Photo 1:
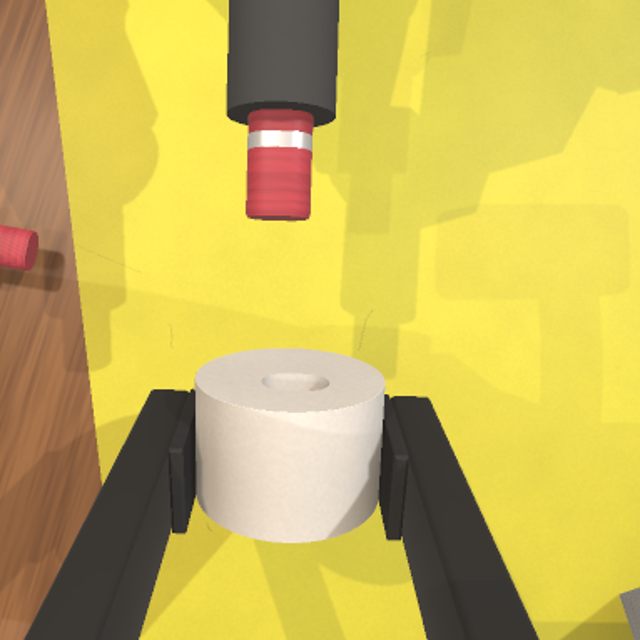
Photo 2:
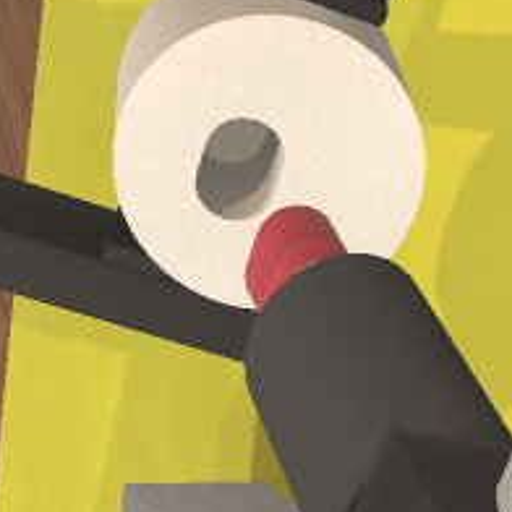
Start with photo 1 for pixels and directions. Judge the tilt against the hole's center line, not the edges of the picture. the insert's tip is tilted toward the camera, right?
yes

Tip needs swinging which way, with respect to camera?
Away from the camera.

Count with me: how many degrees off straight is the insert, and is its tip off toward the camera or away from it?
11 degrees, toward the camera.

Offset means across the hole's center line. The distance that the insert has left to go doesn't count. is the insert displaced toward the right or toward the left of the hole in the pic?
toward the left

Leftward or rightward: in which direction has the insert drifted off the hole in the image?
Leftward

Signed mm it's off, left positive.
3.6 mm

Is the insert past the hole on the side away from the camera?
Yes
